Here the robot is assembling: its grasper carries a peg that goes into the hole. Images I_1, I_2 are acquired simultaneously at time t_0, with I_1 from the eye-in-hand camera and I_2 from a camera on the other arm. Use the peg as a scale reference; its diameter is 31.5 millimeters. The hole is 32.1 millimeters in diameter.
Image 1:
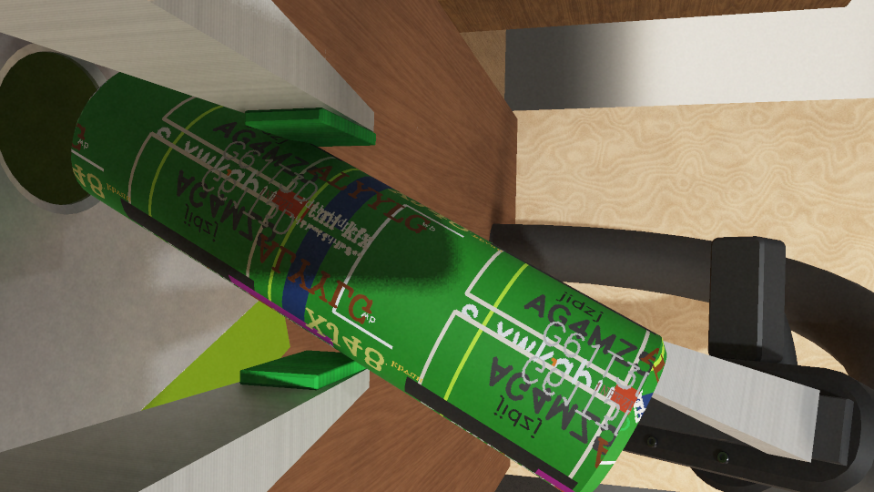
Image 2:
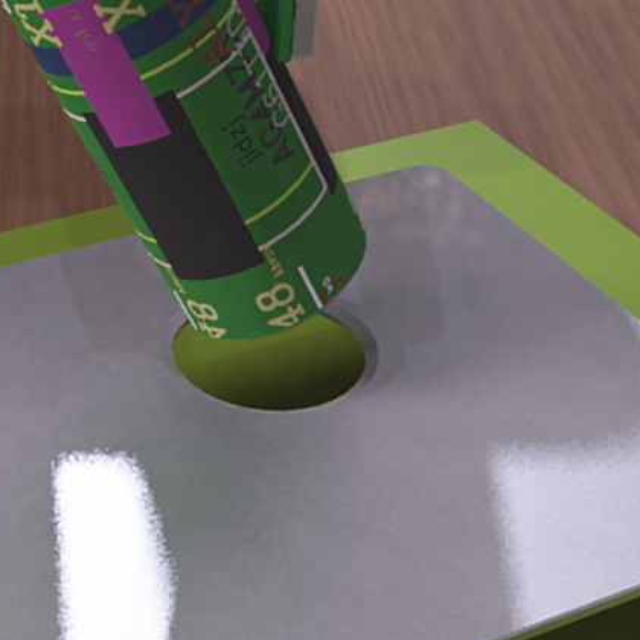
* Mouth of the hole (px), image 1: (64, 129)
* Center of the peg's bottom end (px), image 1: (128, 128)
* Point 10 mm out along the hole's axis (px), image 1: (104, 127)
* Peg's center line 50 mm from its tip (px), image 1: (322, 242)
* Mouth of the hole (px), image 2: (269, 346)
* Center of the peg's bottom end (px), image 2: (278, 279)
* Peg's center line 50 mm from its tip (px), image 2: (141, 23)
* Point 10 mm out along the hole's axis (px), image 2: (273, 296)
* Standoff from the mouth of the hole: 14.6 mm
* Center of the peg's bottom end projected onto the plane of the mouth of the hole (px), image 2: (271, 353)
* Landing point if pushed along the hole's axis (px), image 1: (71, 130)
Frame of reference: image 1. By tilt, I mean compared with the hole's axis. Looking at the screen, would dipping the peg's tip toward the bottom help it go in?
Yes
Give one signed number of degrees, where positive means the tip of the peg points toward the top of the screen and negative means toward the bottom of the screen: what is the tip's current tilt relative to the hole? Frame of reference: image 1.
27
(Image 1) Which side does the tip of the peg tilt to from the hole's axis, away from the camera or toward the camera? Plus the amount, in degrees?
Away, 6°
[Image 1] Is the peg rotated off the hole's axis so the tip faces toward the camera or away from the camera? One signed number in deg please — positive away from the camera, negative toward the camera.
+6
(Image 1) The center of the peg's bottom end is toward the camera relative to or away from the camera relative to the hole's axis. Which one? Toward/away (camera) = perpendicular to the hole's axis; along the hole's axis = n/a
Away
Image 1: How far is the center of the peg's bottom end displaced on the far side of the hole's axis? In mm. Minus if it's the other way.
+1.8
